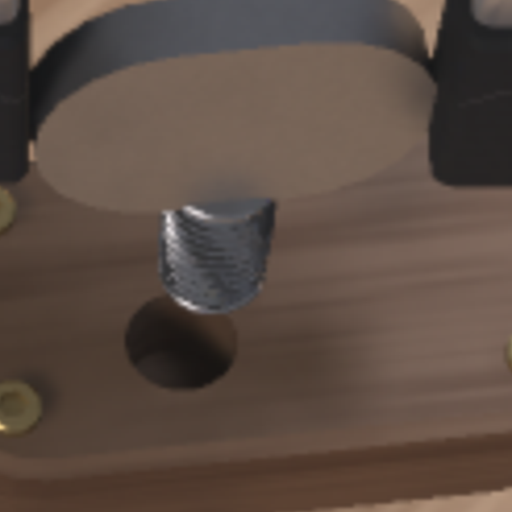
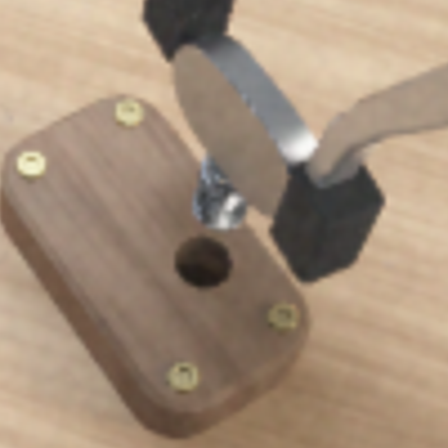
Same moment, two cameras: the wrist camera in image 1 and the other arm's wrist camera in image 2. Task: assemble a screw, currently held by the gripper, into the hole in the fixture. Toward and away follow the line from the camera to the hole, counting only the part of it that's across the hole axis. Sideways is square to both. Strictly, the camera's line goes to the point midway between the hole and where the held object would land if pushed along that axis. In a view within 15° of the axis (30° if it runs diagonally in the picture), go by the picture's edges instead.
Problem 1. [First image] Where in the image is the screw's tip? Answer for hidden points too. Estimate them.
[211, 269]

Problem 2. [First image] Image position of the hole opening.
[181, 341]

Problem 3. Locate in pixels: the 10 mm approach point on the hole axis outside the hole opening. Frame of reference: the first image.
[187, 276]

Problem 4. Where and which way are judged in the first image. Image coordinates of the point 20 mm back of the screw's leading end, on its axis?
[228, 117]

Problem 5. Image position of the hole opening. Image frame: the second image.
[203, 262]

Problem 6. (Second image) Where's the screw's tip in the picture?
[219, 207]

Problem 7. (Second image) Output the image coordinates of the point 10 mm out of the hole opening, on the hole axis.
[213, 230]

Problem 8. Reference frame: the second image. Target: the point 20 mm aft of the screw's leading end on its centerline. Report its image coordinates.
[242, 133]

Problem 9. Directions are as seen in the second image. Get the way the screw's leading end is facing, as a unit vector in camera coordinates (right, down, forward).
[-0.01, 0.47, 0.88]

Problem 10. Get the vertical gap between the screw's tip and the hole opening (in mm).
13.2

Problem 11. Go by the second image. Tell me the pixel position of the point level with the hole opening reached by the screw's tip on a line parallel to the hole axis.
[205, 250]

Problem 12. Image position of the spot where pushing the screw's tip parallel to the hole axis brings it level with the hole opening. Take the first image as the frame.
[202, 355]

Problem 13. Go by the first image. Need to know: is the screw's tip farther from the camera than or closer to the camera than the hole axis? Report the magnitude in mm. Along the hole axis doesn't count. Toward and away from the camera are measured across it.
1.1 mm closer

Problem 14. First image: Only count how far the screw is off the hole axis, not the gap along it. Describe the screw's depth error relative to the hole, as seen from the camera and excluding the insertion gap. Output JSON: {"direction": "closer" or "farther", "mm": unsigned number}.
{"direction": "closer", "mm": 1.1}

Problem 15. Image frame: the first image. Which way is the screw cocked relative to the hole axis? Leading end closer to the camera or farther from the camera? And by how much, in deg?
0 degrees

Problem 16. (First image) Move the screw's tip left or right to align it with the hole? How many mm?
1.7 mm left

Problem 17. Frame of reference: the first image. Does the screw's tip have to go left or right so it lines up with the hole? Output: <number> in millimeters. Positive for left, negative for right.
1.7
